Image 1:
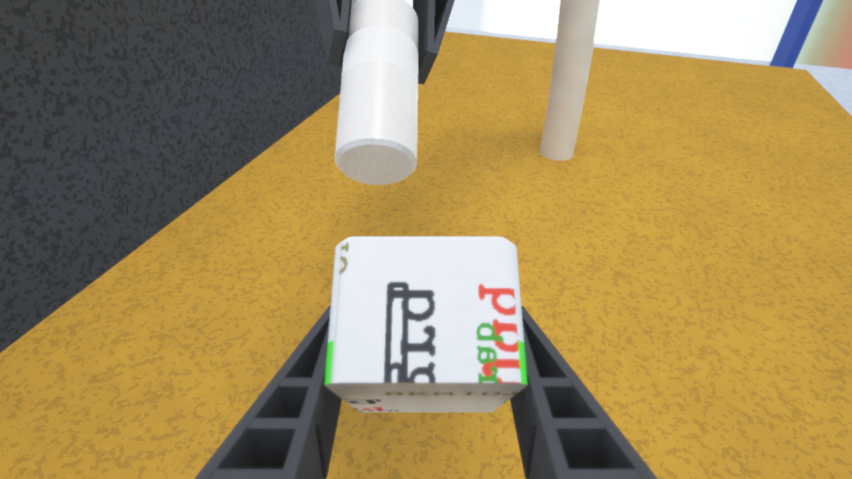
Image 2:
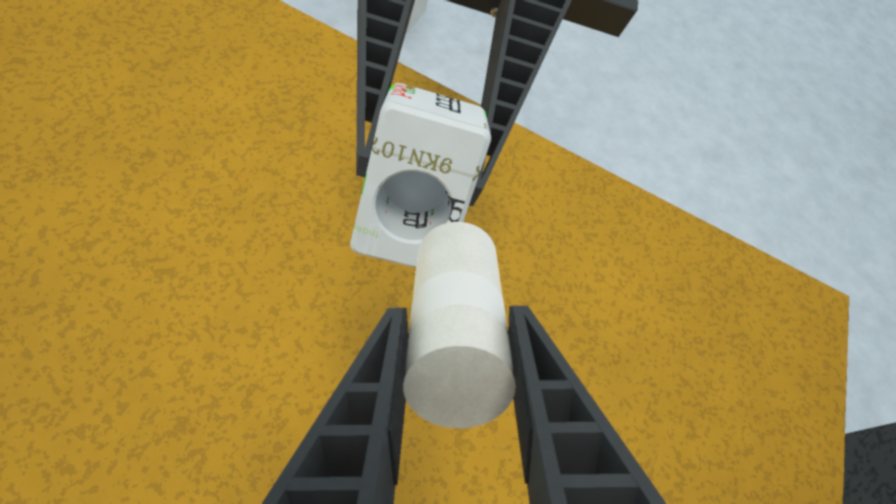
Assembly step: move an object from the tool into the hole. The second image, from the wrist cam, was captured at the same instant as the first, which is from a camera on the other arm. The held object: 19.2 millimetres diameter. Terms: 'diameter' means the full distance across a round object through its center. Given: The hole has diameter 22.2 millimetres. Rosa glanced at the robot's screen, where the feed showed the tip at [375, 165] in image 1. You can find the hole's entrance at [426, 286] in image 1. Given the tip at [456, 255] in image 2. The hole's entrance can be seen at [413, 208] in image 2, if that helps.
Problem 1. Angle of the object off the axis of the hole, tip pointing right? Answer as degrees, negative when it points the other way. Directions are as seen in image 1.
0

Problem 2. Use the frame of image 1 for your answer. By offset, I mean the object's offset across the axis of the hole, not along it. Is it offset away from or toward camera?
Toward

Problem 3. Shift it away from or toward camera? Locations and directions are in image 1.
Away
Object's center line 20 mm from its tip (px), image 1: [379, 98]
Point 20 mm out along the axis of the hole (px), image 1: [426, 205]
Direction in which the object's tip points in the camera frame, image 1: [0.00, 0.91, -0.41]
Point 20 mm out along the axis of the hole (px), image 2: [408, 240]
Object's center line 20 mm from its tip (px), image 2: [457, 302]
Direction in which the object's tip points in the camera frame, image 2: [0.01, -0.50, 0.87]
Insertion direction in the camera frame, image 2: [0.00, -0.49, 0.87]
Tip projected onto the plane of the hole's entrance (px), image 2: [455, 206]
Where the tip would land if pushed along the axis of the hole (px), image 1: [370, 280]

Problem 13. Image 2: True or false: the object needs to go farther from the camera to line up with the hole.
True

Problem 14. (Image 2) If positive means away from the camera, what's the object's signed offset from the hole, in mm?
-1.1 mm
